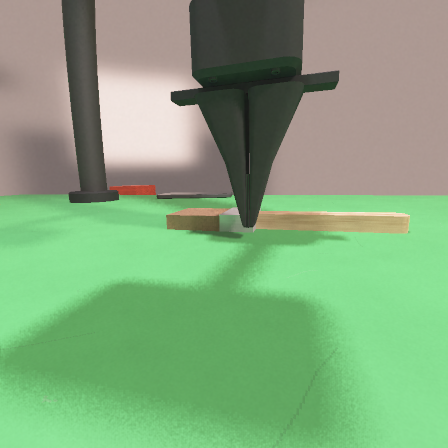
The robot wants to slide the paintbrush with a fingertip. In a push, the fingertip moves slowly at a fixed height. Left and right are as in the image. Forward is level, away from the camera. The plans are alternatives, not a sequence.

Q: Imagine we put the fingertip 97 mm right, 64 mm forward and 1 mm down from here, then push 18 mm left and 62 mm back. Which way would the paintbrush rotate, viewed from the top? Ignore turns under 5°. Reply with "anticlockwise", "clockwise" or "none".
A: clockwise

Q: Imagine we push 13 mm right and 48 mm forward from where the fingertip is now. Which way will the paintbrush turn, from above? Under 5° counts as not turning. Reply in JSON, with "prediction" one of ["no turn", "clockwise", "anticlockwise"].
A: {"prediction": "no turn"}

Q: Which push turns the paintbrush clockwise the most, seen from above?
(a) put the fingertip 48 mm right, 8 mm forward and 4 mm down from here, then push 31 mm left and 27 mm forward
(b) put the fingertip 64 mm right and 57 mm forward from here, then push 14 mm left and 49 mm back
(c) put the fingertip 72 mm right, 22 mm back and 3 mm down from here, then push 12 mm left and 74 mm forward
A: (b)

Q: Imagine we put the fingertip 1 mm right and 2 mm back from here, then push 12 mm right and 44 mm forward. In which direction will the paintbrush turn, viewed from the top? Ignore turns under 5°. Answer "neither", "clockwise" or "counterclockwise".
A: neither

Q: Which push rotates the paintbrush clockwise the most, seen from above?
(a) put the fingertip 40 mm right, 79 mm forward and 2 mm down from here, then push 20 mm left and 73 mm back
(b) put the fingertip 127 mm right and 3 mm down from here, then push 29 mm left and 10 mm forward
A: (a)

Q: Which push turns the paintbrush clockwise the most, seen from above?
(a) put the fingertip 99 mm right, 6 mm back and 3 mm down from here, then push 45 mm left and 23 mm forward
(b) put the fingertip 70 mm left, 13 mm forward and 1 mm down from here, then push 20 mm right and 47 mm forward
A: (b)

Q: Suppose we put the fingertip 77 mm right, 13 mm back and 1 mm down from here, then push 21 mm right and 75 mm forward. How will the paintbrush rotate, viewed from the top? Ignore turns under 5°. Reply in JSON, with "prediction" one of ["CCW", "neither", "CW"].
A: {"prediction": "CCW"}

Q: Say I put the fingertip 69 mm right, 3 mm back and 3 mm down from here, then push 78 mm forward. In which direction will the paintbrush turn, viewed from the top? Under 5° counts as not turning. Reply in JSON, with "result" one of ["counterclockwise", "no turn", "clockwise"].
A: {"result": "counterclockwise"}

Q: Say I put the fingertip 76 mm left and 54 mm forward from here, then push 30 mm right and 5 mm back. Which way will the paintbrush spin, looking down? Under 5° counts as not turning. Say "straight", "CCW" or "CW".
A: straight

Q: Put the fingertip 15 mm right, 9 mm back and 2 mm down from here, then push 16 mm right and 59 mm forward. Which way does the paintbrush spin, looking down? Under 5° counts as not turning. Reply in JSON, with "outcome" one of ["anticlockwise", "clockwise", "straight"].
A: {"outcome": "anticlockwise"}

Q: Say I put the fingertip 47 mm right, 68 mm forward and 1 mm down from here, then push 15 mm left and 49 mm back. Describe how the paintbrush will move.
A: It slides, and turns clockwise by about 20° (seen from above).

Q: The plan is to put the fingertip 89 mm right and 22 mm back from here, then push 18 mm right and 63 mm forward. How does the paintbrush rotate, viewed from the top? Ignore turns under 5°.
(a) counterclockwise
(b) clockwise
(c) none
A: a
